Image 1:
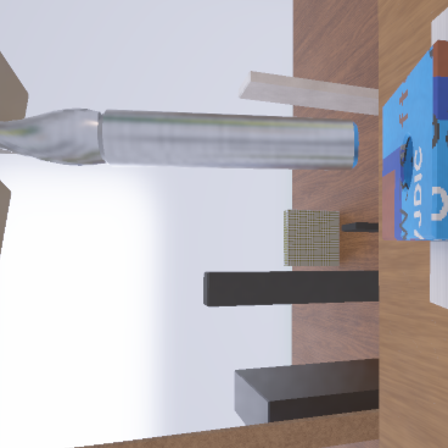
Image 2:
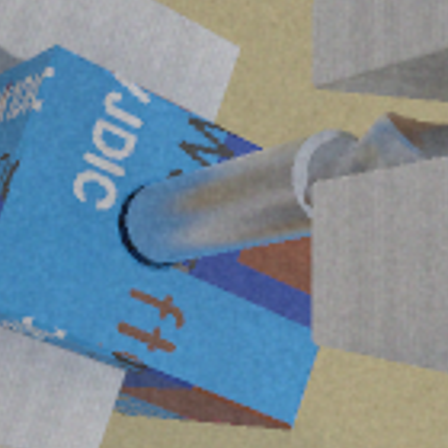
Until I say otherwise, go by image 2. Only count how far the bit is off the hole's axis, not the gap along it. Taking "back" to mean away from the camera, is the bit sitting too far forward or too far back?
too far forward
